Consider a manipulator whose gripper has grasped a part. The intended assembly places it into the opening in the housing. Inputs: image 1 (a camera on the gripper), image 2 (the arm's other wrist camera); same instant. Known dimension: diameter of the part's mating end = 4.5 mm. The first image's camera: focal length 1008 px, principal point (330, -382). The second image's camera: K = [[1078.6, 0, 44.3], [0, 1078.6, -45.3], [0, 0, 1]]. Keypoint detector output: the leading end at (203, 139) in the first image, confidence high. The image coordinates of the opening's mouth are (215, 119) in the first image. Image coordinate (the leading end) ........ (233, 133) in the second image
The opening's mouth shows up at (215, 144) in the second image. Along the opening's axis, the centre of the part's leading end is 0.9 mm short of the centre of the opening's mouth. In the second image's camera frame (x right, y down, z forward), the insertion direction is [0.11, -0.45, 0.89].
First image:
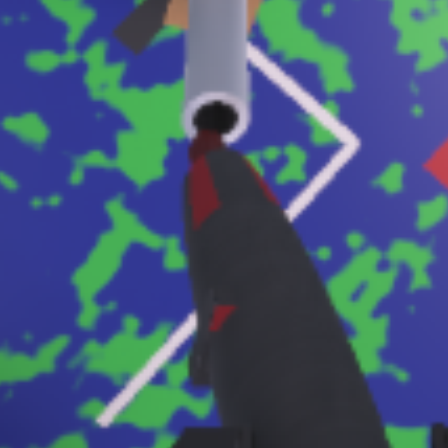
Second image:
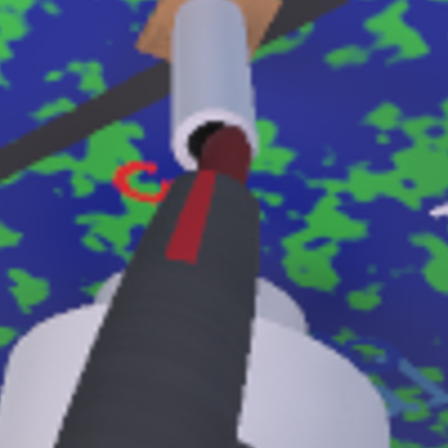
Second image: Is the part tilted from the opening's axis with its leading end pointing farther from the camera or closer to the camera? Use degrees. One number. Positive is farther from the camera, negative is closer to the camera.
-10

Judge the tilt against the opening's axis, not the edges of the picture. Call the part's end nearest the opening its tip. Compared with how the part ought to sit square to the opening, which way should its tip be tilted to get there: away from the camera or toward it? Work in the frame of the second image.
Away from the camera

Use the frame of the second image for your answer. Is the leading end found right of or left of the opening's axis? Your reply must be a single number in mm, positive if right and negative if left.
1.7

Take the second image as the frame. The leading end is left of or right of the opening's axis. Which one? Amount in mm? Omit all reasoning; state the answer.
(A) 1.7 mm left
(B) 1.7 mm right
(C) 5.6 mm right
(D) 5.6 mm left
B

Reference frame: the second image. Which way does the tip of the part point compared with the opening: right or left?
Right

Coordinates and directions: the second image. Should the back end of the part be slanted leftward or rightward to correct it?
It should be slanted rightward.

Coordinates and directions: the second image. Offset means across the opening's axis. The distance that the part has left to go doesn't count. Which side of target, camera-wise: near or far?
Near.

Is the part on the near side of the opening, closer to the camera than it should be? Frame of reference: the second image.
Yes
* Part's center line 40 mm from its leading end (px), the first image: (302, 427)
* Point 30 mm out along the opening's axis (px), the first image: (211, 375)
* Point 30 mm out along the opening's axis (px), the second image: (229, 407)
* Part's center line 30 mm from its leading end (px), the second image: (149, 433)
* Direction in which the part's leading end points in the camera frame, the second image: [0.33, -0.59, 0.74]
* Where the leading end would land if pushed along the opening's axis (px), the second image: (233, 128)
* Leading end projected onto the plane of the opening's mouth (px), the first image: (203, 133)
